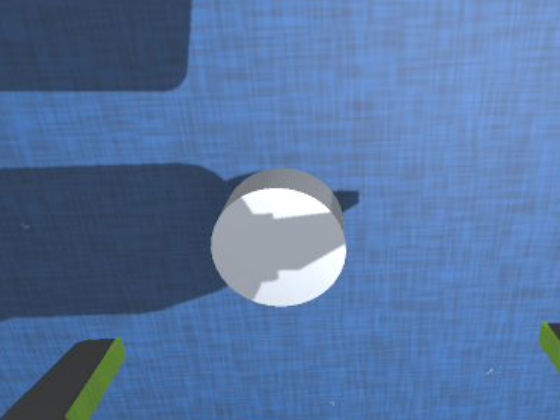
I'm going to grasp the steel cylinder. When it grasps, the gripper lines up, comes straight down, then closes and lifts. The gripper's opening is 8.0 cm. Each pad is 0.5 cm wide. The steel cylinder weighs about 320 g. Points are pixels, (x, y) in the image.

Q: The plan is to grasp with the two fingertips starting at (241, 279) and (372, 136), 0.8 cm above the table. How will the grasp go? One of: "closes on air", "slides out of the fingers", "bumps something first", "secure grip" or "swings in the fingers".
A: secure grip
